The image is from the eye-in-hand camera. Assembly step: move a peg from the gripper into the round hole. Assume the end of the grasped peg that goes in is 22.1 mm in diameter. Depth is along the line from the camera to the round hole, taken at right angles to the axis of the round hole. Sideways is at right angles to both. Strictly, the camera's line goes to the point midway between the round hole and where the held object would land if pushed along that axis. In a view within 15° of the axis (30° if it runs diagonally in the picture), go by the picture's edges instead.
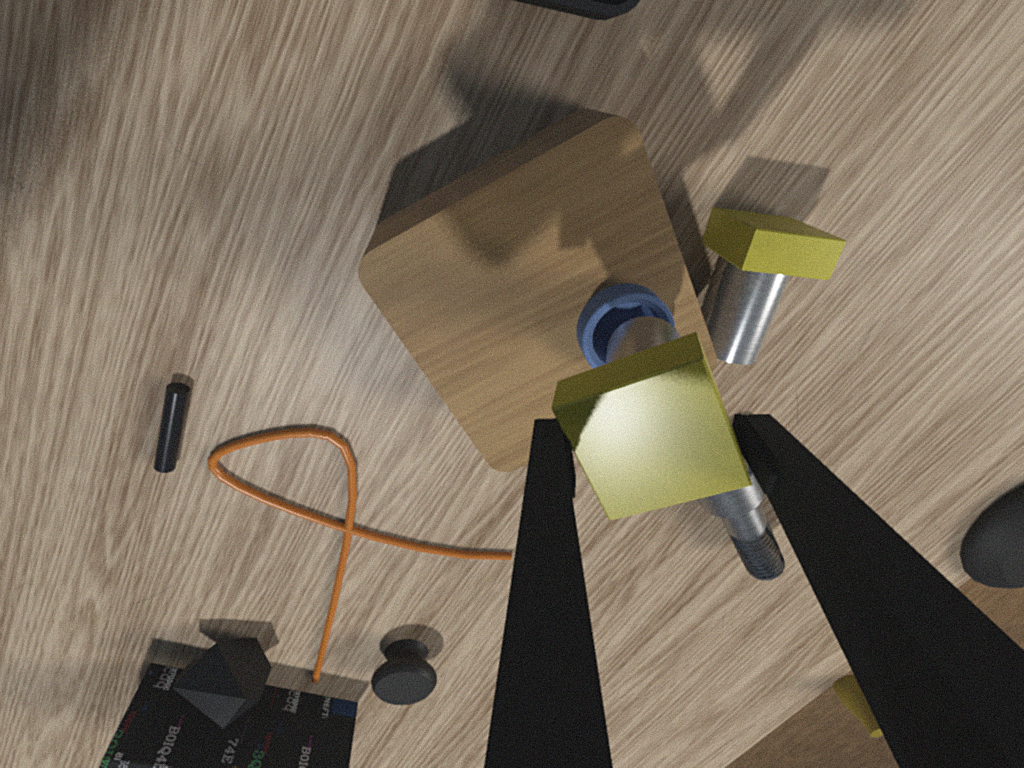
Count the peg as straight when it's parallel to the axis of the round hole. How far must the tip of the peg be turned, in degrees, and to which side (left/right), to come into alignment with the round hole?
12 degrees, left

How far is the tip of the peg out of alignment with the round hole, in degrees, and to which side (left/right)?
12 degrees, right

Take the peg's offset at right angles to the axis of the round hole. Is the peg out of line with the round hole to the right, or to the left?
right

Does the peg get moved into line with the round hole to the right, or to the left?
left

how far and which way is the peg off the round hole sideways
1.5 mm right

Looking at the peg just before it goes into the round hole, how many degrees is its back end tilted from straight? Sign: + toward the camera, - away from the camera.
+12°
